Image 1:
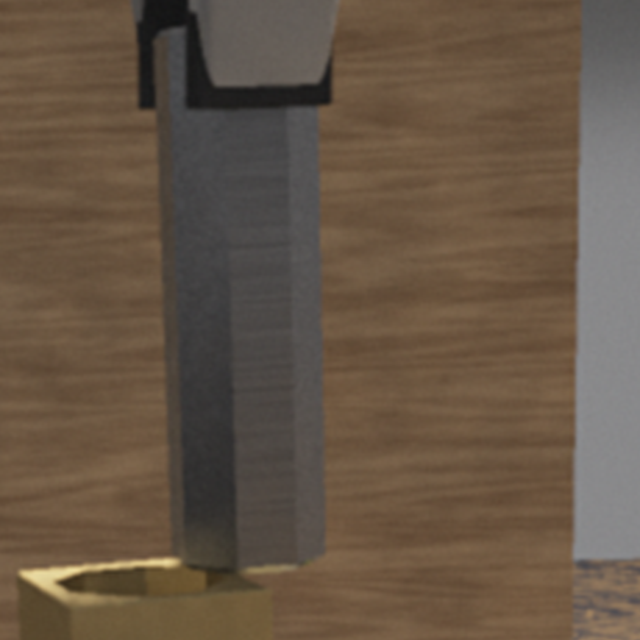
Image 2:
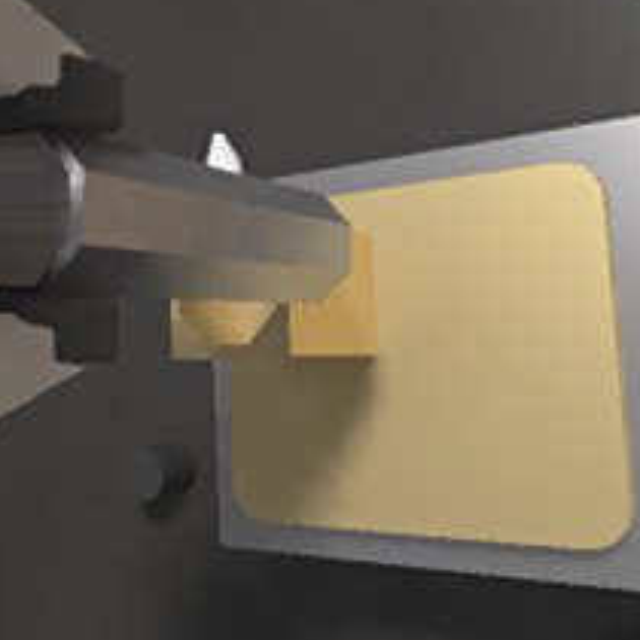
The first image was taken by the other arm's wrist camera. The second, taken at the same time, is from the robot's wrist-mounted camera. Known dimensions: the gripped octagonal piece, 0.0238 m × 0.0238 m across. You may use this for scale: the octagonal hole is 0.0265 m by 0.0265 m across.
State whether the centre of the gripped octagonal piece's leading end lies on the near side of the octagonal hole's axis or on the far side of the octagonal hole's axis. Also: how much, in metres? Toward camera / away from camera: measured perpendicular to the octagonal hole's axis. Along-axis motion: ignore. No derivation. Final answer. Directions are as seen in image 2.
0.0192 m to the near side
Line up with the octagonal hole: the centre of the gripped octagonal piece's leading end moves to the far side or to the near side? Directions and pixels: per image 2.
far side
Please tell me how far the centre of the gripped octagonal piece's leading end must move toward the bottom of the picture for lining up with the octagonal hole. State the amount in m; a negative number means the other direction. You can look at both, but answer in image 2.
0.0114
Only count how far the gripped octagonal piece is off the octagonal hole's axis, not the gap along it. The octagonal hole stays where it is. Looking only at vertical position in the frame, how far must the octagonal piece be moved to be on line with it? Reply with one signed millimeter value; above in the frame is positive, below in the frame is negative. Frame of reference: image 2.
-11.4 mm
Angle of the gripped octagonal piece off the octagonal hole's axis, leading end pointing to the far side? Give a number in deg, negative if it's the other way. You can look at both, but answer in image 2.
-1
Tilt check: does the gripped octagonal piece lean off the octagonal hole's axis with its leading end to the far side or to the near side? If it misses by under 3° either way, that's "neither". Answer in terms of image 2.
neither
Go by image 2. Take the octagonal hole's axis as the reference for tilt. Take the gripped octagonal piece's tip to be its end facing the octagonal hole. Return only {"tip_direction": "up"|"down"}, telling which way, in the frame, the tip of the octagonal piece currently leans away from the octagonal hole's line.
{"tip_direction": "up"}
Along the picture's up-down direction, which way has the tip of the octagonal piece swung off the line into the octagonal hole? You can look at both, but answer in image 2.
Upward
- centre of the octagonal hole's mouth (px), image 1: (139, 580)
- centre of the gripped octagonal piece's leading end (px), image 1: (248, 559)
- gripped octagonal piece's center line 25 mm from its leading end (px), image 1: (244, 411)
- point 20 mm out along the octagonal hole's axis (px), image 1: (136, 457)
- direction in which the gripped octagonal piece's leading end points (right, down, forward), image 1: [0.06, 0.97, 0.22]
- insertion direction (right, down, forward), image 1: [0.05, 0.98, 0.20]
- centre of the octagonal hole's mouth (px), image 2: (225, 288)
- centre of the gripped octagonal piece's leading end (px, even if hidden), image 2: (304, 249)
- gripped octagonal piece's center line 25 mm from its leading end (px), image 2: (244, 241)
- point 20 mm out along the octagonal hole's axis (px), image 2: (176, 282)
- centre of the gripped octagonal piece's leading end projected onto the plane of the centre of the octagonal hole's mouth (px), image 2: (305, 250)
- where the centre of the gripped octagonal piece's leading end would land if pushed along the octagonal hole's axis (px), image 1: (248, 562)
